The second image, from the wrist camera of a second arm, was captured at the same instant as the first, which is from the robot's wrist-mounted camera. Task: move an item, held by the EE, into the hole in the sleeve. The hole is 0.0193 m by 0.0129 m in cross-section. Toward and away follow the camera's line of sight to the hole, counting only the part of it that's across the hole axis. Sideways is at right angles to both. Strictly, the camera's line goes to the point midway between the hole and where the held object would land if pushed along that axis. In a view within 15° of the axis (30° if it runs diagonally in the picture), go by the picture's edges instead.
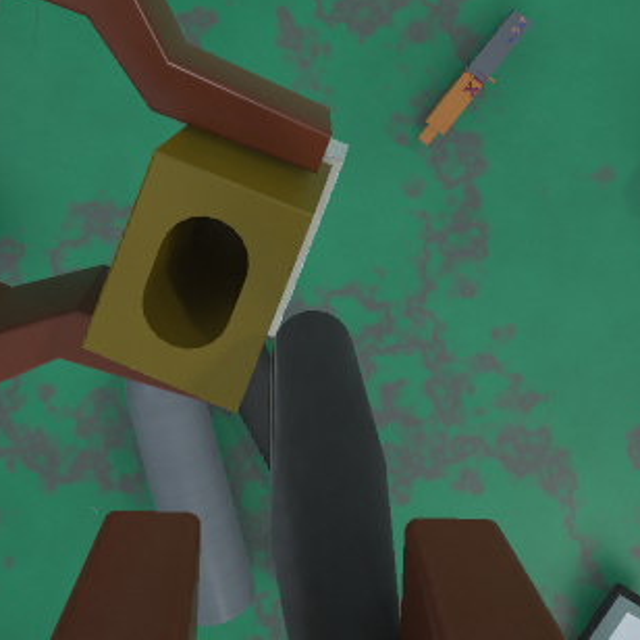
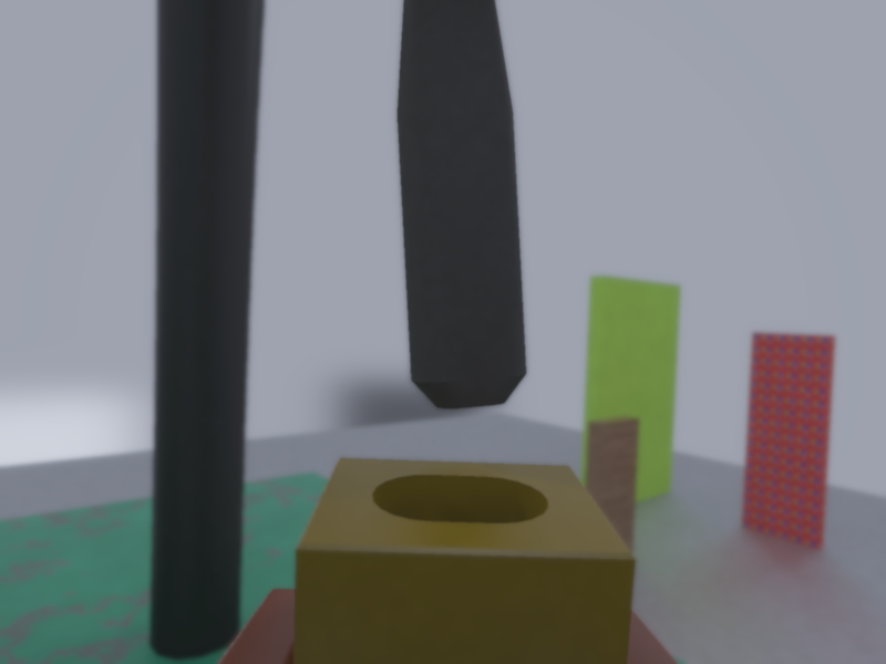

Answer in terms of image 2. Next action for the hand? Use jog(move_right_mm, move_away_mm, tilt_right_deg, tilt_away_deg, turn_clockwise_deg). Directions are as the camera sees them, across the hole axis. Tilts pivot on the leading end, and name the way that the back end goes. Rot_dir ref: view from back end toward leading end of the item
jog(-0.7, -18.8, 6, -6, 16)
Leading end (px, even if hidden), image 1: [309, 364]
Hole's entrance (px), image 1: [195, 282]
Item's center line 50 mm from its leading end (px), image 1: [335, 556]
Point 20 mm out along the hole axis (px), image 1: [162, 332]
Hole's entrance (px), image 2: [460, 496]
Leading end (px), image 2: [470, 405]
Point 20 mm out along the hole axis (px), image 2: [469, 315]
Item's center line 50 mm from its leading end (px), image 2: [452, 51]
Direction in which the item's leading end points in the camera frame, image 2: [0.05, 1.00, 0.01]
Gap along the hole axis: 5.9 mm
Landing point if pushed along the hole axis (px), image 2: [468, 445]
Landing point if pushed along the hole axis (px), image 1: [313, 348]
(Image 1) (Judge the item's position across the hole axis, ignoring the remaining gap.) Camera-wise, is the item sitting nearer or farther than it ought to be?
farther
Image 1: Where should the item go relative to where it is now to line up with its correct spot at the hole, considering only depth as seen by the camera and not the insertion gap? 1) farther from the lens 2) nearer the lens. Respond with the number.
2
